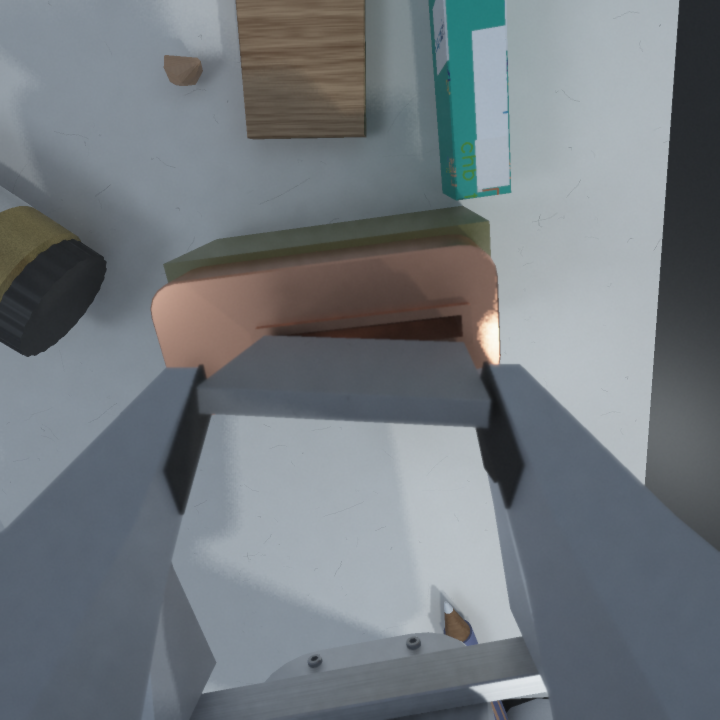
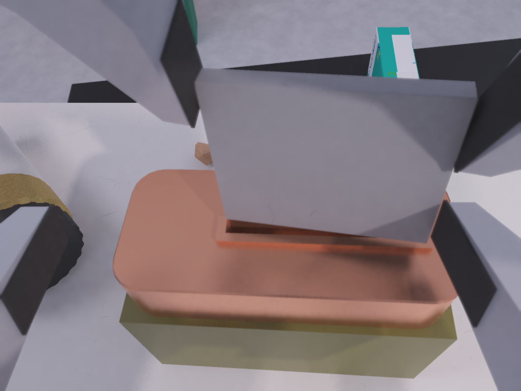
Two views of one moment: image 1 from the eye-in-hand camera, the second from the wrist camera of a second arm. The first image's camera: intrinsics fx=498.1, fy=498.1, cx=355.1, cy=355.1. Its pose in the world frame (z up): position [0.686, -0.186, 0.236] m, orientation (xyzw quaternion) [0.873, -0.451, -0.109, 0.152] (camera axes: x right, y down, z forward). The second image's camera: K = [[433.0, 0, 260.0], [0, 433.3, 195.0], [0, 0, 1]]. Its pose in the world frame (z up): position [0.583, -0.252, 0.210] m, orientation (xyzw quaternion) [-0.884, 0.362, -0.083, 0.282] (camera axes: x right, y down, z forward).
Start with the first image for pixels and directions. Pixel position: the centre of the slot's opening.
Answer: [362, 337]
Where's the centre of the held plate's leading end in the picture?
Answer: [362, 348]
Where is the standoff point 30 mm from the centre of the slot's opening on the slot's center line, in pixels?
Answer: [357, 375]
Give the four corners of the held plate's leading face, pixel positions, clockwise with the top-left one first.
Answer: [264, 335], [463, 342], [462, 361], [265, 353]
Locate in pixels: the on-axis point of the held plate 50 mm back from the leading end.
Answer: [339, 405]
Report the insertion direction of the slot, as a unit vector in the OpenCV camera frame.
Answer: [0.05, -0.36, 0.93]
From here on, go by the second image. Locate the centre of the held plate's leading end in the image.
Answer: [322, 223]
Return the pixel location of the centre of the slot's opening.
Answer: [322, 226]
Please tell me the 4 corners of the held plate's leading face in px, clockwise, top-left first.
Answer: [230, 205], [426, 227], [426, 243], [225, 219]
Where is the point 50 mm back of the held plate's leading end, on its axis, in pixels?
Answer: [328, 86]
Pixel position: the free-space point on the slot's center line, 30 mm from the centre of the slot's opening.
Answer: [329, 168]
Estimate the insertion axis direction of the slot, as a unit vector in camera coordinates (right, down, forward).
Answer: [0.06, 0.56, 0.83]
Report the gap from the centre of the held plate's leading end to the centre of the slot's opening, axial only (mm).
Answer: 5.0 mm
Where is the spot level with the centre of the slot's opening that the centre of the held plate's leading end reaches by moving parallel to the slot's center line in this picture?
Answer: [321, 231]
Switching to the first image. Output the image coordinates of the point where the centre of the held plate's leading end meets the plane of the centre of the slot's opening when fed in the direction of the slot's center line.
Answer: [362, 342]
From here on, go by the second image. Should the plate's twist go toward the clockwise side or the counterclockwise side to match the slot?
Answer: counterclockwise
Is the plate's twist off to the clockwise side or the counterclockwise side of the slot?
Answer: clockwise
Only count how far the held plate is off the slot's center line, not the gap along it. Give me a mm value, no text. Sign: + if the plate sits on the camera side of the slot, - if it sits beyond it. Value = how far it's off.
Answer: 1.9
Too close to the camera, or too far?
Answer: Too close.
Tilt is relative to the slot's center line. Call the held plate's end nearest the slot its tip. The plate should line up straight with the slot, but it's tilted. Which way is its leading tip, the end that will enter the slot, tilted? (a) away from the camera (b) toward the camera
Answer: b
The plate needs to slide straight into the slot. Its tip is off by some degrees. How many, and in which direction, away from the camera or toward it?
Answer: 7 degrees, toward the camera.
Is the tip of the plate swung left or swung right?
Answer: It's swung right.
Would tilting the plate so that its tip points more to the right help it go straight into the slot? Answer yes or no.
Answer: no
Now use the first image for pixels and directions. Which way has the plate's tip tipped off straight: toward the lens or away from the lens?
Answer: Away from the lens, by 6°.
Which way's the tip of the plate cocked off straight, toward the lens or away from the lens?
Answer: Away
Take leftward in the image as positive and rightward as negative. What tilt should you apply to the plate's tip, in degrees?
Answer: 4°
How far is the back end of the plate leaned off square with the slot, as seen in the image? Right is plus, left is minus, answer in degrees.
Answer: -4°
